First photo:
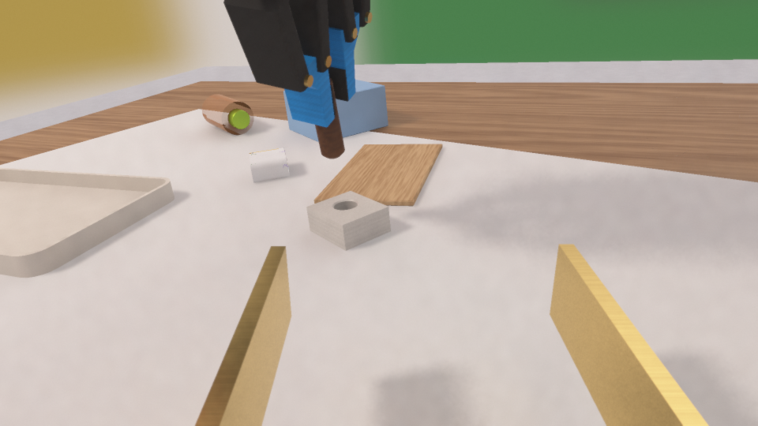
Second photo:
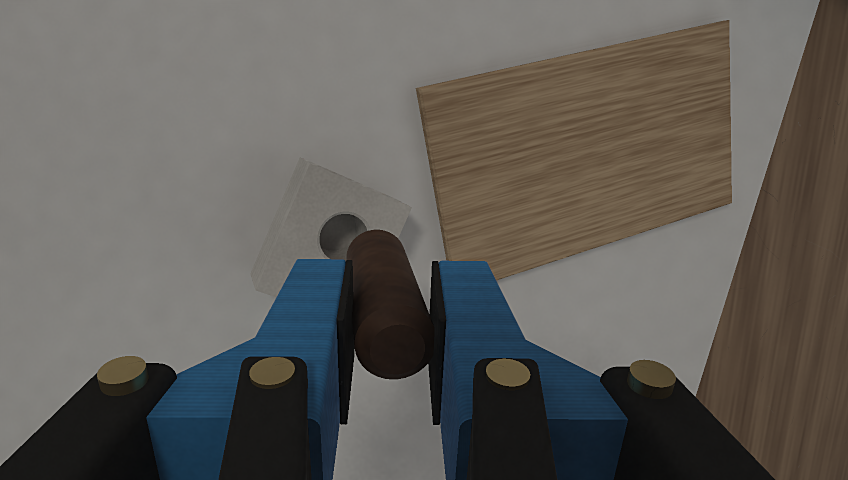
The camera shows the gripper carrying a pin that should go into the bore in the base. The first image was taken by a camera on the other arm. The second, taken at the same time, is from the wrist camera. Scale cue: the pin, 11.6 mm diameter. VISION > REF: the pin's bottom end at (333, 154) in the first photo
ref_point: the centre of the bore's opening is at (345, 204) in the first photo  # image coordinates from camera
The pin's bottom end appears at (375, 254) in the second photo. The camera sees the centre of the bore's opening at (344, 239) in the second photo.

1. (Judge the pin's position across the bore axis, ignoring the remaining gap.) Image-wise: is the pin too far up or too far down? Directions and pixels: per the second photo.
Too far up
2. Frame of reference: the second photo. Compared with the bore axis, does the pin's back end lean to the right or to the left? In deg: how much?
Left, 12°
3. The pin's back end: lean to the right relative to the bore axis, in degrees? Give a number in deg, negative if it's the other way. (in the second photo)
-12
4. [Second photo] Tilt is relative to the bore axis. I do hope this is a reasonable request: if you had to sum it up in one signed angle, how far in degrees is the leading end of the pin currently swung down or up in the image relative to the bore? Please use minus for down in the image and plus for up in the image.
+4°
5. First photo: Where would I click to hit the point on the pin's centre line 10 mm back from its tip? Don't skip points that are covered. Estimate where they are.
(330, 136)
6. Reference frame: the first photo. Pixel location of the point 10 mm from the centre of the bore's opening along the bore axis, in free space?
(343, 186)
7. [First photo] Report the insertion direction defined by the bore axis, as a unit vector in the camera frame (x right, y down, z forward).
[0.09, 0.91, 0.41]
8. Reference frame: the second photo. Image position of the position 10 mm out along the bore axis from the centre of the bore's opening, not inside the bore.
(355, 249)
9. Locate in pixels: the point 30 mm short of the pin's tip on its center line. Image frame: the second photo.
(390, 319)
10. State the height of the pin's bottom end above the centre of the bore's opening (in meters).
0.0261 m
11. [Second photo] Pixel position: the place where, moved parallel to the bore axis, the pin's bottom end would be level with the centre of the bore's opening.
(344, 226)
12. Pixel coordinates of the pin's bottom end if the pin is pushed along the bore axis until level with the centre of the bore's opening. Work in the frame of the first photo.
(340, 204)
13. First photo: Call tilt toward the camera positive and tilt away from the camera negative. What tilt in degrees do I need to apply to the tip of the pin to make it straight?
+12°
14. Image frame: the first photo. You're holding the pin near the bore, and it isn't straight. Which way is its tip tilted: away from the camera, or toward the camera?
away
